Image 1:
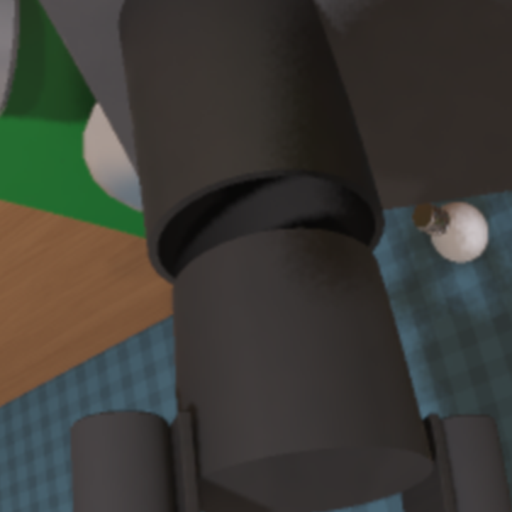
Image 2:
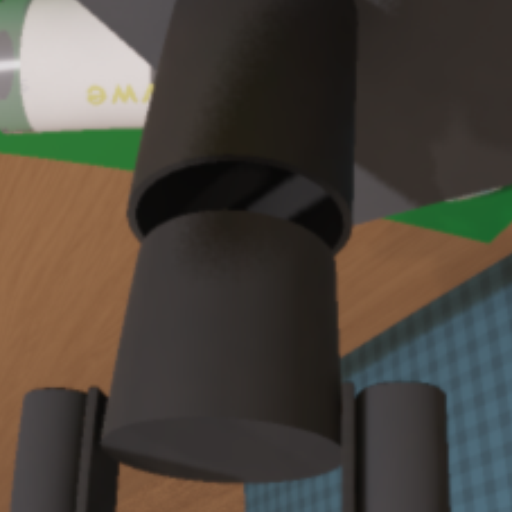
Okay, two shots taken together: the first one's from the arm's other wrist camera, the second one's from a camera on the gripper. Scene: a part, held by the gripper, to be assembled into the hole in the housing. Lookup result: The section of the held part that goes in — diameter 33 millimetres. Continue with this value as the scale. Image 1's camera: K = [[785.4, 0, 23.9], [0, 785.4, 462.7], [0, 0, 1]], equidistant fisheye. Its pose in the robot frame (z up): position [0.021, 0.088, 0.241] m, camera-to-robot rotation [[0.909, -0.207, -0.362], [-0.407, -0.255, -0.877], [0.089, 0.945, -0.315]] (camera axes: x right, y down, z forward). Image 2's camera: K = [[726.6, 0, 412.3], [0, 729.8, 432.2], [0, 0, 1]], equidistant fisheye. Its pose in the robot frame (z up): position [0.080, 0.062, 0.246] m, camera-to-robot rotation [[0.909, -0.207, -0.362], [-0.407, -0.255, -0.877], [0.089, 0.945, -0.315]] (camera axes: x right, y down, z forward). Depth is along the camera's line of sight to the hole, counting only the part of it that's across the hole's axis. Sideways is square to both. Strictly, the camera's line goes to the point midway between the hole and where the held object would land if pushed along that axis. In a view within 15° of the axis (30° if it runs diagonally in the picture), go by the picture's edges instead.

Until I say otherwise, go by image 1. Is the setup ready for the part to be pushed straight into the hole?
Yes. It's lined up and straight, so push it straight in.
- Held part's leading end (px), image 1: (276, 287)
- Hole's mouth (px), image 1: (267, 242)
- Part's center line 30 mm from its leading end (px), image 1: (305, 484)
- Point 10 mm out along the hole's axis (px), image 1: (278, 300)
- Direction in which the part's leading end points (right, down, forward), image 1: [-0.02, -0.96, 0.29]
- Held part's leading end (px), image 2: (236, 266)
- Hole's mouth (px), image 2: (239, 225)
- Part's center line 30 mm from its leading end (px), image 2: (223, 453)
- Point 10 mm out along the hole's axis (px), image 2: (233, 279)
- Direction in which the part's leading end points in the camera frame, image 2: [-0.02, -0.96, 0.29]
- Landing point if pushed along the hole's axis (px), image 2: (240, 226)
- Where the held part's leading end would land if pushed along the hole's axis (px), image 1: (268, 243)
